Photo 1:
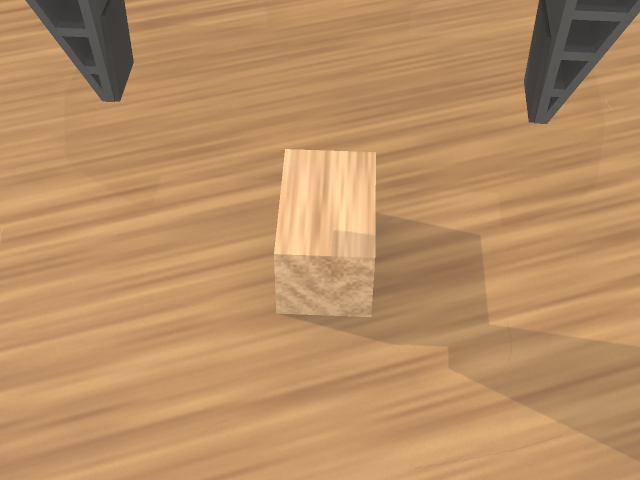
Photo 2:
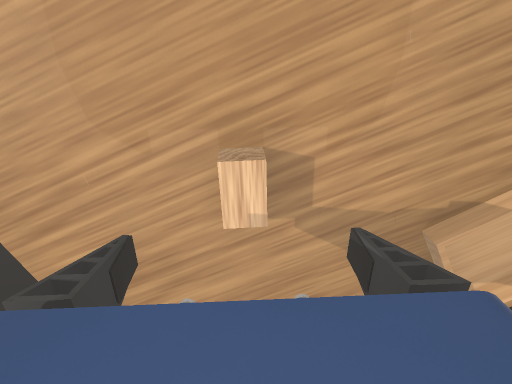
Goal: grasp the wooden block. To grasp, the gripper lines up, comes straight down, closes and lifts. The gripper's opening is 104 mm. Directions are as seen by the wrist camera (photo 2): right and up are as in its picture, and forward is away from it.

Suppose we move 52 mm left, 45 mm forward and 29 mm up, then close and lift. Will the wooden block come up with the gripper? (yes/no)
no

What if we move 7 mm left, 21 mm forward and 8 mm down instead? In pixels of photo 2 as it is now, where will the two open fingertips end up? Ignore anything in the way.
(138, 257) and (324, 251)

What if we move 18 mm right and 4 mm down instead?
(173, 257) and (385, 250)

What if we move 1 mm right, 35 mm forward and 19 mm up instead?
(160, 206) and (332, 201)

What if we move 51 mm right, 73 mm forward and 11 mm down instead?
(246, 245) and (387, 240)
